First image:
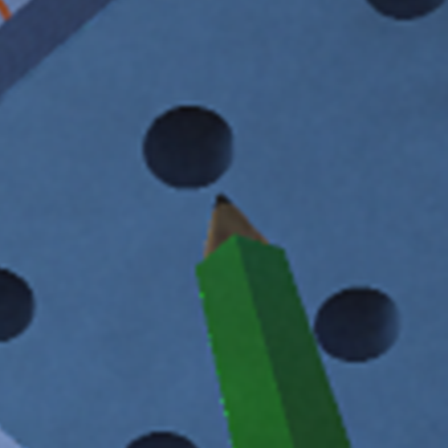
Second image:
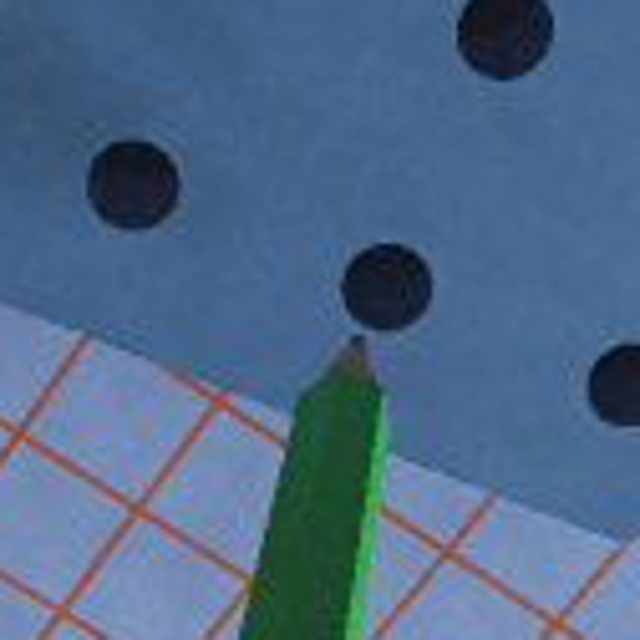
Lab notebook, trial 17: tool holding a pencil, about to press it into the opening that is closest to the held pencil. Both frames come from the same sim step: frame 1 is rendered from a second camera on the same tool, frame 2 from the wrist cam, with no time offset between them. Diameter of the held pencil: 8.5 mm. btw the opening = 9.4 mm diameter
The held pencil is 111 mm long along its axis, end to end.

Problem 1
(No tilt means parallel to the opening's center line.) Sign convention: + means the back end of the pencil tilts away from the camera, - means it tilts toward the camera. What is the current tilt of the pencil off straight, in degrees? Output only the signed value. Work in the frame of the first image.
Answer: -5.1
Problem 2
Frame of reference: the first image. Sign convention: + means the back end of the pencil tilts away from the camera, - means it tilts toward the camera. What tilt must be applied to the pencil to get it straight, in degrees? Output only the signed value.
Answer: +5.1
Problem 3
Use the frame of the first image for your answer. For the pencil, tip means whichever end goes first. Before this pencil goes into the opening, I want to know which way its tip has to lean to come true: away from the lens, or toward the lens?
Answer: Toward the lens
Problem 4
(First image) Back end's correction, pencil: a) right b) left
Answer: b
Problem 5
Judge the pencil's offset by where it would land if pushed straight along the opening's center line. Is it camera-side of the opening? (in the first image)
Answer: Yes.
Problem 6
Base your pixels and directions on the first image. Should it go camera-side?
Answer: No.
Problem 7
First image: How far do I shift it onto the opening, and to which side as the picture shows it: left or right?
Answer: 2.7 mm to the left
